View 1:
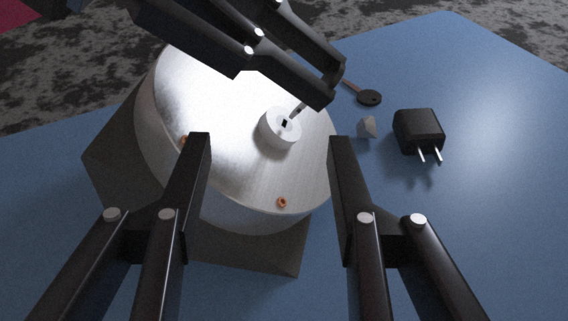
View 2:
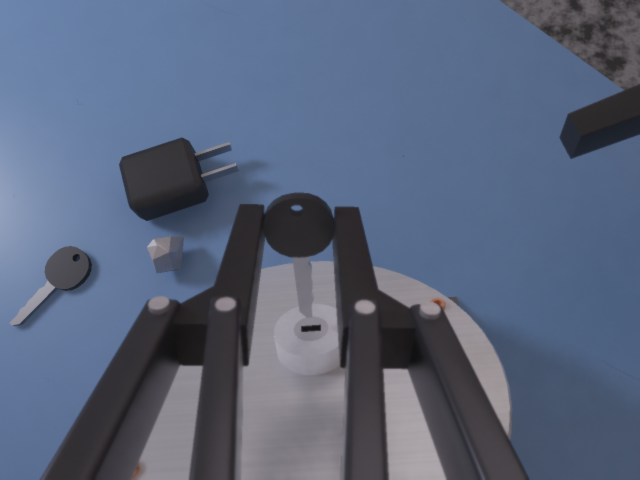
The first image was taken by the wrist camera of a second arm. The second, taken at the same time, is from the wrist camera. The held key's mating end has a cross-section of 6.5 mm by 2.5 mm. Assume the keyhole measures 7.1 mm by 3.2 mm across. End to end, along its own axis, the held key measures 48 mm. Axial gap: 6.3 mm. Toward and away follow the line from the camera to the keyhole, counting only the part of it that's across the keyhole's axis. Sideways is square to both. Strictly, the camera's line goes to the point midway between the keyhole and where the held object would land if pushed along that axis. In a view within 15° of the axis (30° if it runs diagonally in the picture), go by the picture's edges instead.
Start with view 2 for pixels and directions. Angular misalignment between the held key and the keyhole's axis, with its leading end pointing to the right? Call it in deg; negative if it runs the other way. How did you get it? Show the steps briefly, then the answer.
Leading end at [309, 315]
30 mm back along its center line: [301, 244]
If it were straight, that would be at [300, 244]
The difference has a component of 0.5 px to the right
At about 3.15 px/mm, that's 0.5 / 3.15 = 0.2 mm
Its back end leans asin(0.2 / 30) = 0° that way
=> 0
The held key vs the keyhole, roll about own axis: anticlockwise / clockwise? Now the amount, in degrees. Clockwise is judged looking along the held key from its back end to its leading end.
0 deg
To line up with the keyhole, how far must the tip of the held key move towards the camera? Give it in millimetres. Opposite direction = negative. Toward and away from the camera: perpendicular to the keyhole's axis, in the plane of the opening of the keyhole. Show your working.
View 2: leading end at [309, 315], keyhole at [311, 328]
View 1: leading end at [290, 117], keyhole at [284, 123]
Let g be the gap along the axis, d the offset away from view 2's camera, and s the offset to the right in view 2
s ≈ 0.1 mm
In view 2 it looks 4.6 mm out along the axis: 0.73 g + 0.68 d = 4.6
In view 1 it looks 0.0 mm across the axis (down is positive): 0.92 d + 0.38 s = 0.0
Solving: g = 6.3 mm, d = 0.0 mm
=> 0.0
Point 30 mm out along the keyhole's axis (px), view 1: [314, 94]
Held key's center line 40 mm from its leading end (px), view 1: [333, 76]
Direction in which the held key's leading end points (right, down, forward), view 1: [-0.58, 0.49, 0.65]
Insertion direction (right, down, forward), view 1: [-0.58, 0.50, 0.65]
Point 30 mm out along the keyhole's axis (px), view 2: [302, 260]
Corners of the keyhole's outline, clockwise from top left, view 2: [301, 326], [320, 324], [321, 330], [300, 332]
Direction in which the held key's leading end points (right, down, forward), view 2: [0.08, 0.82, 0.56]
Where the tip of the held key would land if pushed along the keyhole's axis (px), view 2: [311, 328]
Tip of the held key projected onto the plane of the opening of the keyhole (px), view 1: [284, 123]
